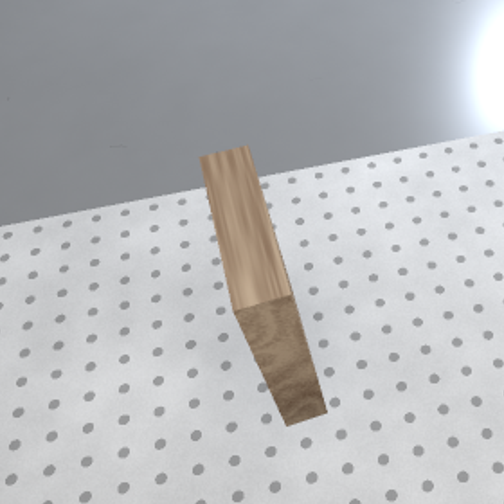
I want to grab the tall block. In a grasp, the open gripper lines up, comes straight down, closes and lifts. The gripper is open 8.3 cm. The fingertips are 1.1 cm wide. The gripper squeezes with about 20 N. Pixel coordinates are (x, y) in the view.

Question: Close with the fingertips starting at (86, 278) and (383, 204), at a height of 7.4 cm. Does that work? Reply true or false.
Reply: true
